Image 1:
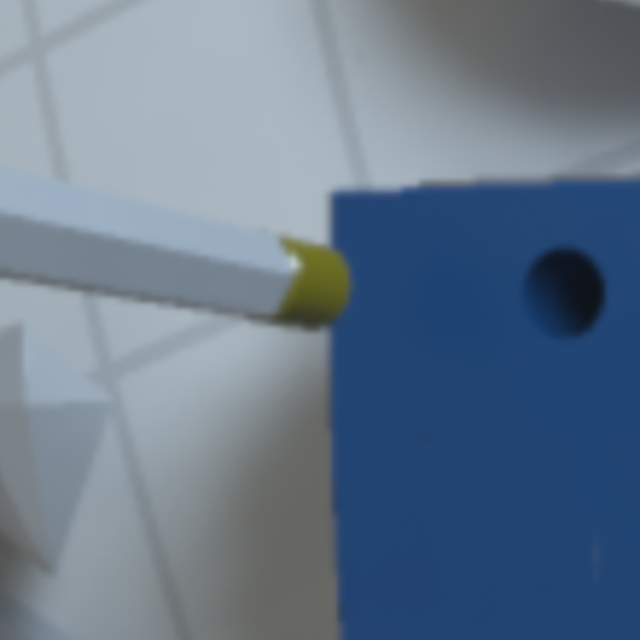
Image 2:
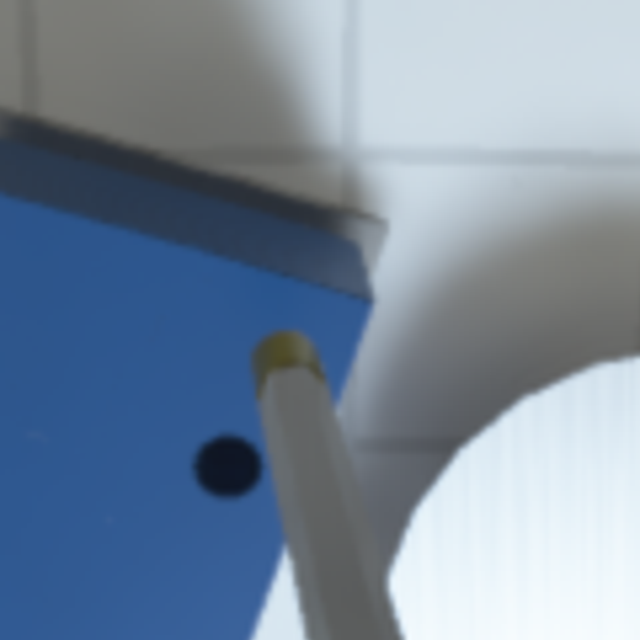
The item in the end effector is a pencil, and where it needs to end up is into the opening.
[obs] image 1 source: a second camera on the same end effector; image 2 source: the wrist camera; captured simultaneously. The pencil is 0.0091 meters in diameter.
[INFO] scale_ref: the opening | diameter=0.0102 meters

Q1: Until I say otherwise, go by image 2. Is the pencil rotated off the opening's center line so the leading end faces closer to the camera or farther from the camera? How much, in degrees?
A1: closer, 2 degrees
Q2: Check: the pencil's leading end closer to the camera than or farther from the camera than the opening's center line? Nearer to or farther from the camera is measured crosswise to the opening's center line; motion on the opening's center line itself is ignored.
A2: closer
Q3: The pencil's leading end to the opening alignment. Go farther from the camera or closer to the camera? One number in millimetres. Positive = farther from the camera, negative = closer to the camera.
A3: +21.5
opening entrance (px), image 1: [563, 293]
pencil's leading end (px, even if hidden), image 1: [318, 288]
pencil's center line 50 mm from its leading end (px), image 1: [42, 232]
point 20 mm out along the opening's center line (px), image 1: [489, 288]
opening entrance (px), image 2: [227, 467]
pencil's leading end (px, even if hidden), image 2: [284, 359]
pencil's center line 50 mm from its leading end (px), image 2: [326, 526]
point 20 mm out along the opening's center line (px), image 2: [228, 524]
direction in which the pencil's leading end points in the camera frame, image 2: [-0.08, -0.53, 0.84]
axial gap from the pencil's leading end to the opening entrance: 15.0 mm
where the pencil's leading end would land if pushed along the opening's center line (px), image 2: [280, 325]
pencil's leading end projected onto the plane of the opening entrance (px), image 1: [381, 292]
